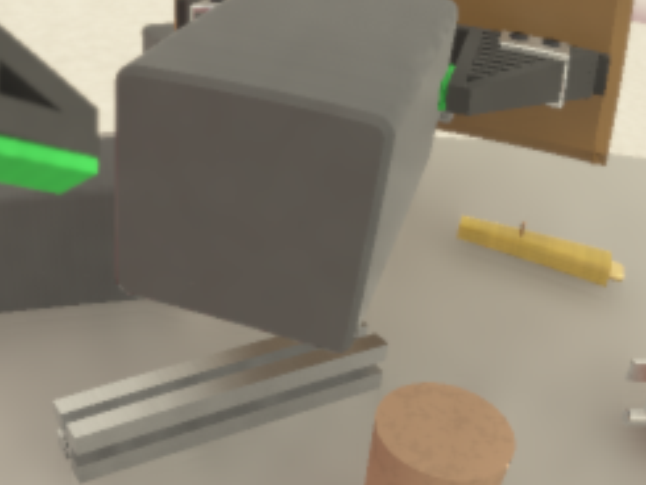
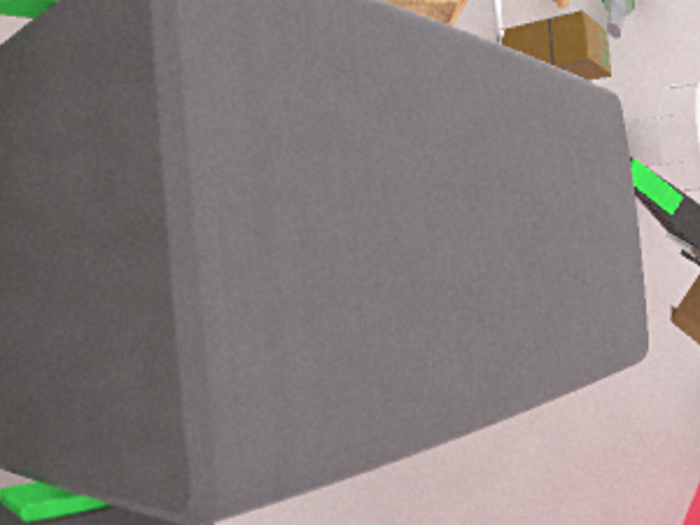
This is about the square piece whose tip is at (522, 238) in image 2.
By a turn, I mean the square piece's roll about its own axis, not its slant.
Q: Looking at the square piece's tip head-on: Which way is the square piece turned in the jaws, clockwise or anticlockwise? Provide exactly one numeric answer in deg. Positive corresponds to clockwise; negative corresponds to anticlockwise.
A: 6
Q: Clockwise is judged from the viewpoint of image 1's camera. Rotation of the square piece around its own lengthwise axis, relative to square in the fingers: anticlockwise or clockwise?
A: clockwise
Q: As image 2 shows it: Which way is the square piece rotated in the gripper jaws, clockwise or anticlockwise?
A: anticlockwise
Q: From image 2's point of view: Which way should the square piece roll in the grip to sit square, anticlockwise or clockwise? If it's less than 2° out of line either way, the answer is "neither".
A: clockwise
